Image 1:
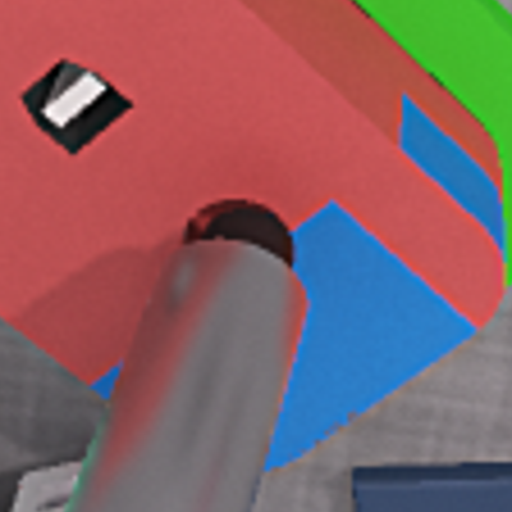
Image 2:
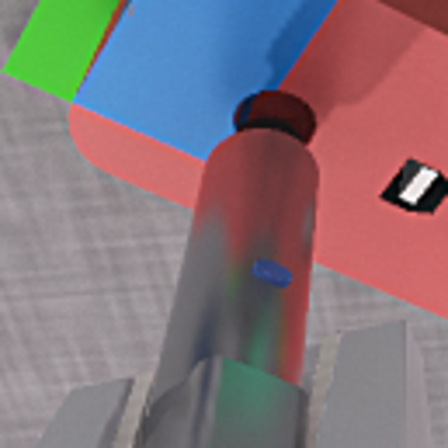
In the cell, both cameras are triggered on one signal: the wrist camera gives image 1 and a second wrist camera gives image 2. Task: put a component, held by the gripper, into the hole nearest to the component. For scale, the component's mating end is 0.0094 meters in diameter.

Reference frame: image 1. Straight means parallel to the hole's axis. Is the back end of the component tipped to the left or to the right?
left
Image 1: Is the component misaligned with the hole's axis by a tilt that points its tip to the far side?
No
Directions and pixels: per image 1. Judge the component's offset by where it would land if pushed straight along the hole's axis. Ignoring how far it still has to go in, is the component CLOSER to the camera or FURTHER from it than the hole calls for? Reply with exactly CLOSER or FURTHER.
CLOSER
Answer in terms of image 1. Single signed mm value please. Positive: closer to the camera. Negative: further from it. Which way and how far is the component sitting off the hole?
2.0
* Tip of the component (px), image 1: (249, 243)
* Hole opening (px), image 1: (237, 245)
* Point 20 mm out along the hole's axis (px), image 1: (211, 374)
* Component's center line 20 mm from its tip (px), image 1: (199, 392)
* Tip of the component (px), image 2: (266, 145)
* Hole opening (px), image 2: (275, 123)
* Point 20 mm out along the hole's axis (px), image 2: (249, 231)
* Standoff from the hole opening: 2.0 mm
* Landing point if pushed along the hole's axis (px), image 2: (268, 135)
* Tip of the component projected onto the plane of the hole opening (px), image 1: (251, 231)
